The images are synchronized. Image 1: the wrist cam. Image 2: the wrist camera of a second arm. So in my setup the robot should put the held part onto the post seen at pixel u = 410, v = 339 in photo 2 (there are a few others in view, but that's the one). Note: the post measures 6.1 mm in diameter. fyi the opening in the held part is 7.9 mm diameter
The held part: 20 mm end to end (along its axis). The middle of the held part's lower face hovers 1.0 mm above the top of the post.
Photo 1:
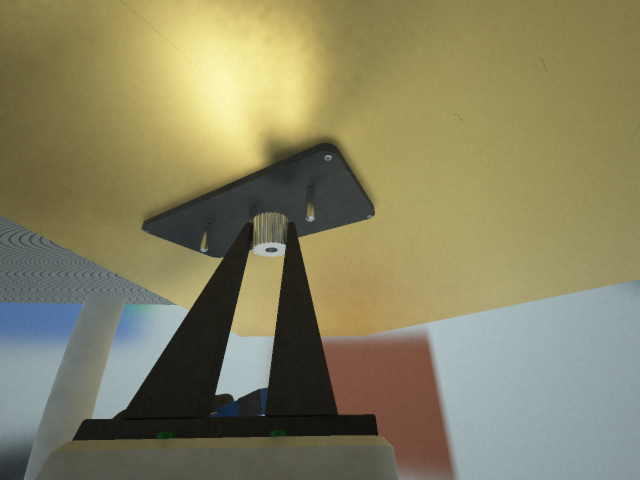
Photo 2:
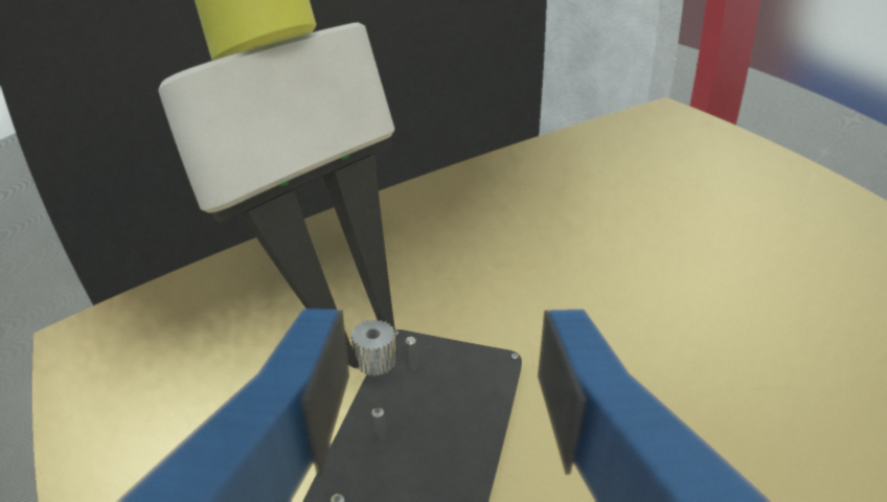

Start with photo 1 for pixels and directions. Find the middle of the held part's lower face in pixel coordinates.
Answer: (271,221)
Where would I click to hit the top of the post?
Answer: (310,220)
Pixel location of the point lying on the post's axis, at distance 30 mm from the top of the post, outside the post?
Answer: (310,262)
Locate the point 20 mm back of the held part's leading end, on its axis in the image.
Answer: (271,249)
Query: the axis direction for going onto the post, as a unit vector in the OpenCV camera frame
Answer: [-0.02, -0.91, 0.43]
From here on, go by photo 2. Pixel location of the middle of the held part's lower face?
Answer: (375,360)
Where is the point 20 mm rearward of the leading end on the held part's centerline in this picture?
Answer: (372,334)
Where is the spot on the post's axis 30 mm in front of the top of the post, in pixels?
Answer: (406,300)
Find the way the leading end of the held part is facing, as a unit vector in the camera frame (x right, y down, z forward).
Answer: [-0.03, 0.83, 0.55]
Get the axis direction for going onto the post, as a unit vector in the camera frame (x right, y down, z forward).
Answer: [0.02, 0.80, 0.60]
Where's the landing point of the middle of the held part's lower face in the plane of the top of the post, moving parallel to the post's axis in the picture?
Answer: (375,361)
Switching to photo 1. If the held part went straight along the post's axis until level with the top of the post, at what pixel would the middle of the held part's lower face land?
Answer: (271,220)
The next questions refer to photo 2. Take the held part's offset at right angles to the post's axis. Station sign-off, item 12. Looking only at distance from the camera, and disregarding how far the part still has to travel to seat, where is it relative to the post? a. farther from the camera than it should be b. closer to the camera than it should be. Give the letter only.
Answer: b
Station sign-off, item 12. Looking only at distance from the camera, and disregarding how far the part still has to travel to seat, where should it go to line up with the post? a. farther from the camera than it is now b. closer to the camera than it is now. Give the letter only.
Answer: a
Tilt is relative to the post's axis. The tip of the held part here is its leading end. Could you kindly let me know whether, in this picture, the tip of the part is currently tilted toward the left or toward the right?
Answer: The tip is tilted toward the left.
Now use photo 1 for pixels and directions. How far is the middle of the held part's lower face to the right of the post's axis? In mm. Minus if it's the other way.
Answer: -26
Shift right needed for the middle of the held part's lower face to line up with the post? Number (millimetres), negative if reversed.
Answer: 26
